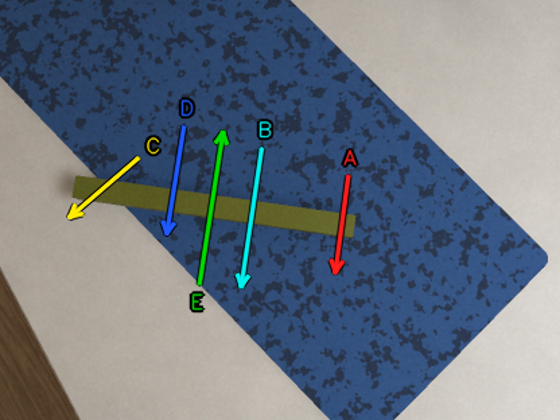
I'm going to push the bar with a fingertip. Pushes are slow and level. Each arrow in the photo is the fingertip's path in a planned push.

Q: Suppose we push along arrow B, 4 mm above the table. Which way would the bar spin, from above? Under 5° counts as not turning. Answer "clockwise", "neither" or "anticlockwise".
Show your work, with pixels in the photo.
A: The push goes from (261, 148) to (241, 286).
In the photo, it goes mostly down.
The center of mass is at (214, 207).
The push's line passes right of the center of mass.
Pushing down, right of the center of mass, turns it clockwise.
Answer: clockwise
